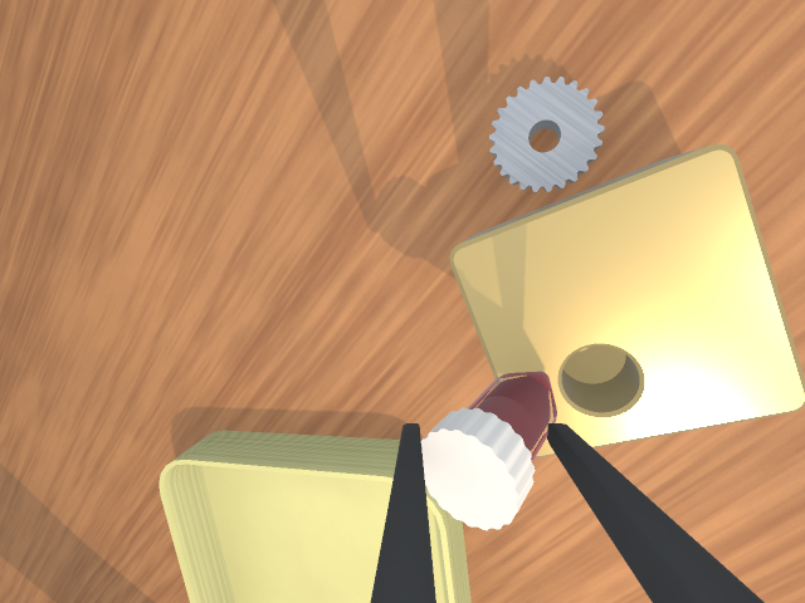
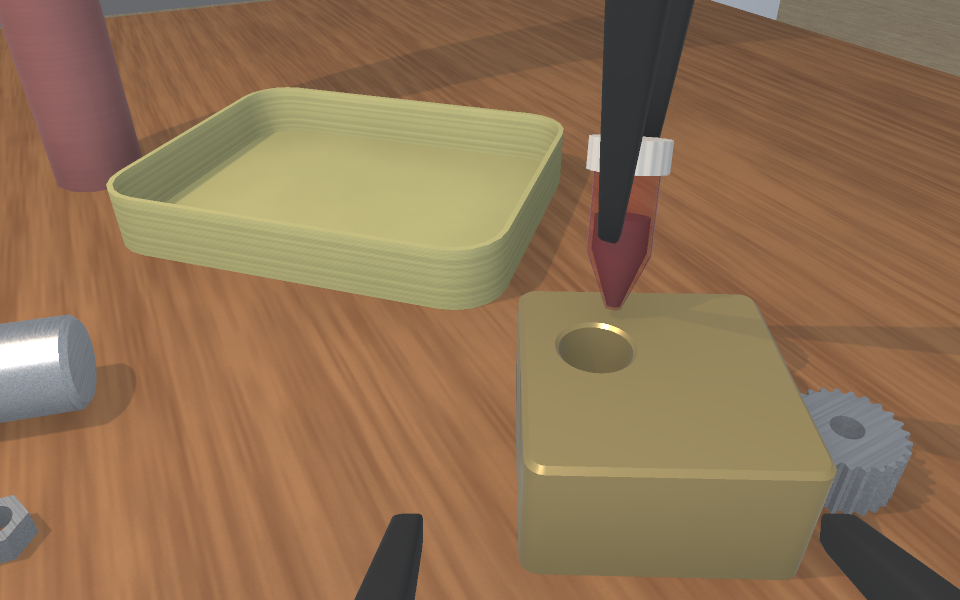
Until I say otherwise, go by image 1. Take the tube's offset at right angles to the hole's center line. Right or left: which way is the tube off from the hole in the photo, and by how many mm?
Left, 16.0 mm
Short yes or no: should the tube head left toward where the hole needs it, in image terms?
No
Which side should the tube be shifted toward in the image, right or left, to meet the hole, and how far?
Right, 16.0 mm
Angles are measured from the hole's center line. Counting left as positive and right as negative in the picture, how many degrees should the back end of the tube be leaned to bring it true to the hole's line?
-18.5°
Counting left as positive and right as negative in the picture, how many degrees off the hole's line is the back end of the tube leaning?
18.5°
